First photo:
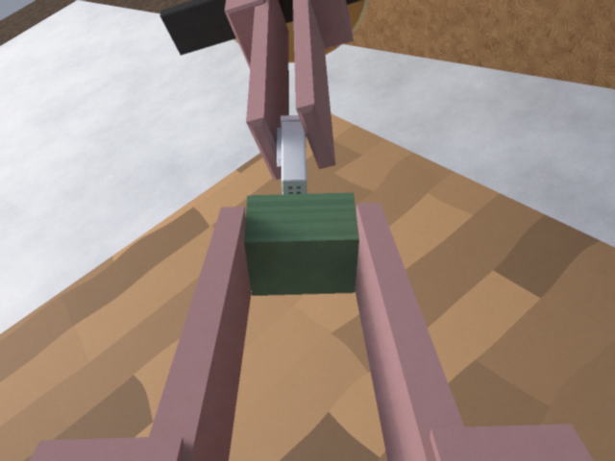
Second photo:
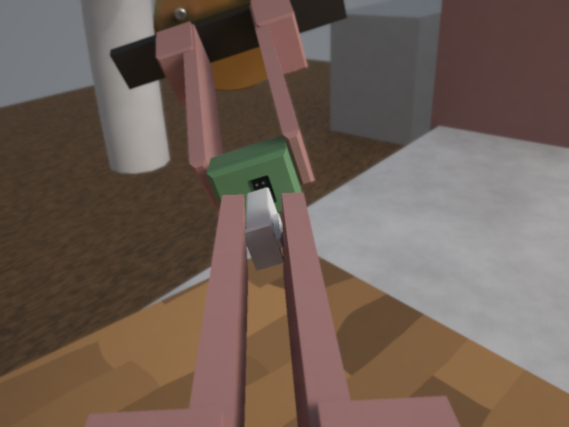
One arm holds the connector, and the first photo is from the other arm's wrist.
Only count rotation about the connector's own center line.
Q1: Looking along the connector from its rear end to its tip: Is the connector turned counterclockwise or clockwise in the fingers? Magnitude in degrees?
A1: 16° counterclockwise

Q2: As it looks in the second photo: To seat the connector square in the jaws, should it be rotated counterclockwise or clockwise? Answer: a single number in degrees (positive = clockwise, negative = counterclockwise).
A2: 16

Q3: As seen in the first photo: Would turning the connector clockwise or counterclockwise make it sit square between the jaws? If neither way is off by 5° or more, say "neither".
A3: counterclockwise
